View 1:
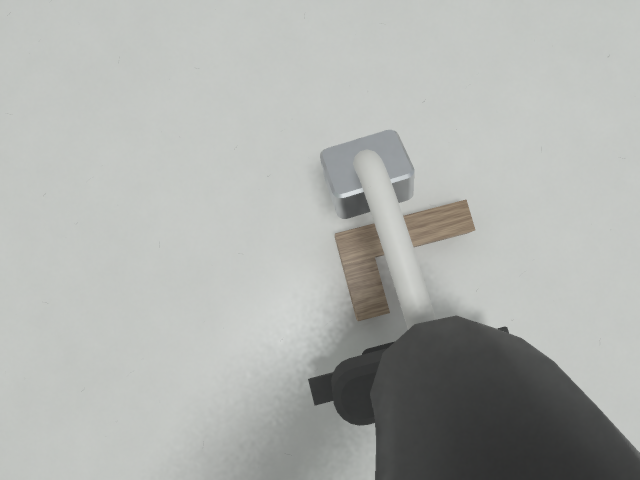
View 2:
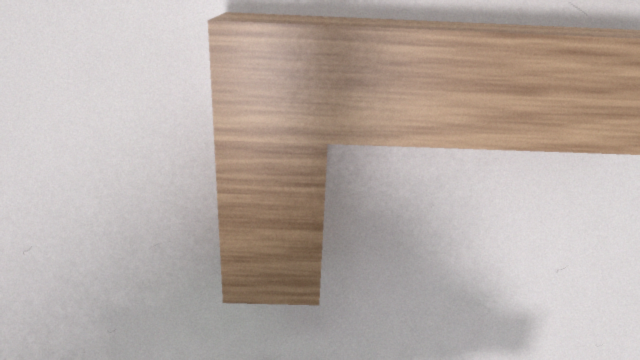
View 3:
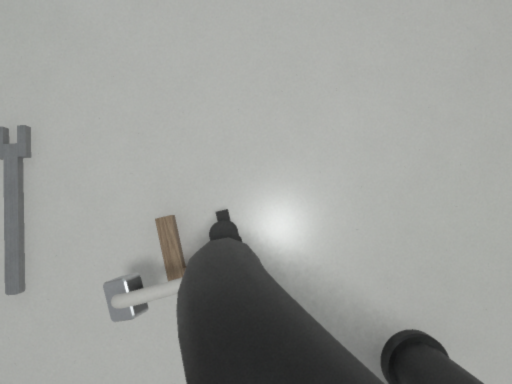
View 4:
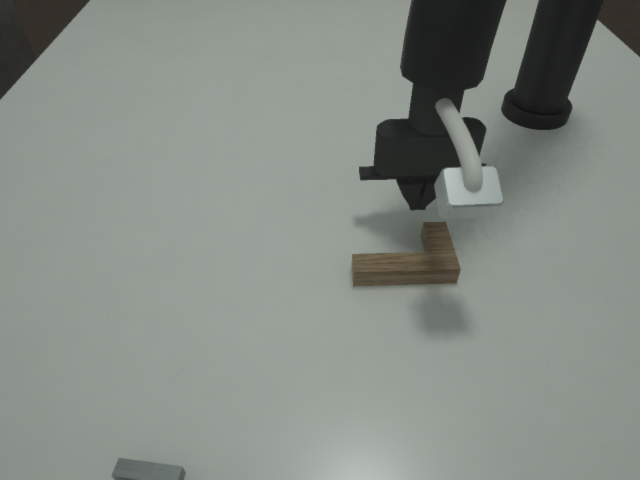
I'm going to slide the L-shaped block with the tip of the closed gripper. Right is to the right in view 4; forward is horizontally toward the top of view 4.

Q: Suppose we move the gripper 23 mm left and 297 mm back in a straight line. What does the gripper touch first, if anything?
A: The L-shaped block
